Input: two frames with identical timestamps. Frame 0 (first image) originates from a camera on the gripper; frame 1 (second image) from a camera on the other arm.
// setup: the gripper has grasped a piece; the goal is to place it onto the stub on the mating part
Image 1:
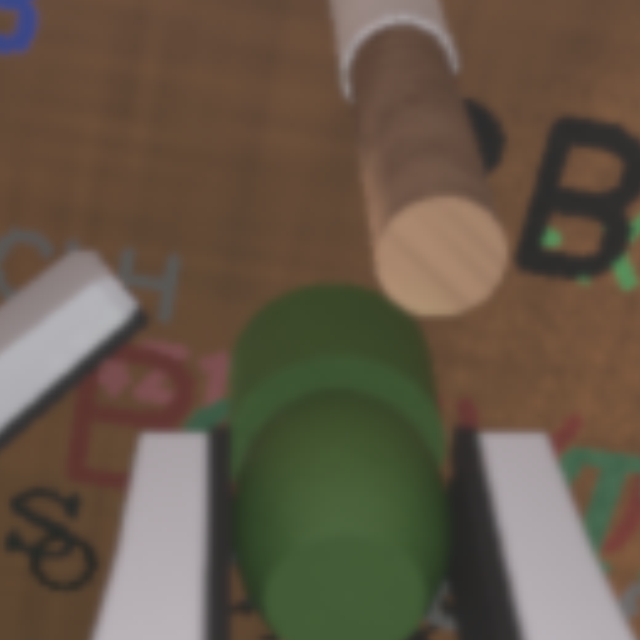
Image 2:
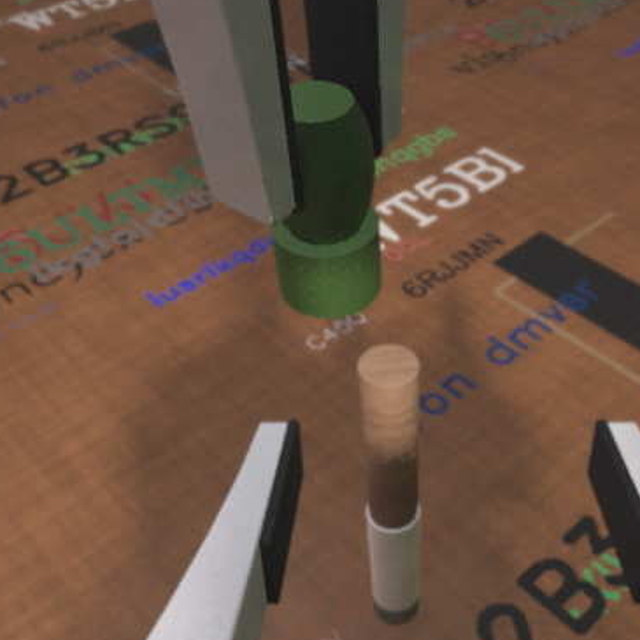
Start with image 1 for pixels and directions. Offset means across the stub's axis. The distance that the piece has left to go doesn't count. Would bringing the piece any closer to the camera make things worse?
Yes

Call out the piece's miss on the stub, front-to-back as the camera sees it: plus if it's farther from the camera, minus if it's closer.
-5.0 mm

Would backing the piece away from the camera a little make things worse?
No

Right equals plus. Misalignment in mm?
-12.5 mm

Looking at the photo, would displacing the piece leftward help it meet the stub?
No

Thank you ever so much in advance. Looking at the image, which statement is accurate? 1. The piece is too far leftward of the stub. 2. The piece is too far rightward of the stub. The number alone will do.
1
